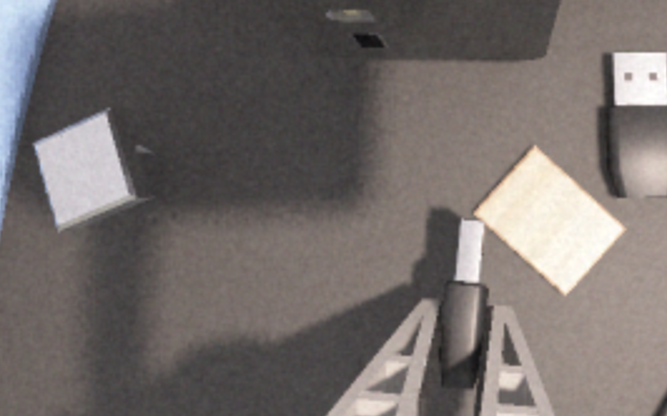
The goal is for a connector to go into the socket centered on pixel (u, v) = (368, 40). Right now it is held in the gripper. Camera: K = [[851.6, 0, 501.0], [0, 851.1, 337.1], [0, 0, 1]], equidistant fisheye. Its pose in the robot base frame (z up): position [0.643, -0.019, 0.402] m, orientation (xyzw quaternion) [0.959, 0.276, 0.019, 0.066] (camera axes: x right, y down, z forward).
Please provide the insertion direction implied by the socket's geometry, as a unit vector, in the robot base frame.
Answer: [-0.50, 0.86, 0.00]
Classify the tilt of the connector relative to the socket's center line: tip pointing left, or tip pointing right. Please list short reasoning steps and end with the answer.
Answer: Tip at (473, 223)
30 mm back along its center line: (459, 376)
If it were straight, that would be at (469, 374)
The difference has a component of 10.7 px left
At about 5.08 px/mm, that's 10.7 / 5.08 = 2.1 mm
Its back end leans asin(2.1 / 30) = 4° that way, so its tip points right
Answer: Right
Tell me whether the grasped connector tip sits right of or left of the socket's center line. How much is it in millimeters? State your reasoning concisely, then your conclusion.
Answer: Tip at (473, 223), socket at (368, 40)
Gap along the axis ≈ 35.0 mm
Pushed straight in, it lands at (479, 46)
Its miss has a component of 111.2 px right
Scale that way ≈ 5.15 px/mm
Offset = 111.2 / 5.15 = 21.6 mm
Answer: 21.6 mm right
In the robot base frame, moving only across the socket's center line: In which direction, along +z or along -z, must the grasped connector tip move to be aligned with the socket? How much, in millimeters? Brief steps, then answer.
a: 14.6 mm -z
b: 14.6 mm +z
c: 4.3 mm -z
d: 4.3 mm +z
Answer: Move right ≈ -21.6 mm, along [0.86, 0.50, -0.10]
Move farther from the camera ≈ -2.1 mm, along [-0.08, -0.05, -1.00]
z: -21.6 × -0.1 + -2.1 × -1.0 = 4.3 mm
Answer: d
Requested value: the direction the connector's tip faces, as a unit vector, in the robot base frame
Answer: [-0.45, 0.89, -0.12]
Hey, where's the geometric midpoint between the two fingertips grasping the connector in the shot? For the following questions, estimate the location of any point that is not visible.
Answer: (466, 317)
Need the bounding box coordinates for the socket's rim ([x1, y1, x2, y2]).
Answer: [351, 33, 385, 47]
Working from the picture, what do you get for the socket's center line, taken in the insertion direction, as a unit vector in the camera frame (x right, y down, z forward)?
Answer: [0.03, -0.99, -0.14]
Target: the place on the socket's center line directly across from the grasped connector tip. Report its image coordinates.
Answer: (362, 220)
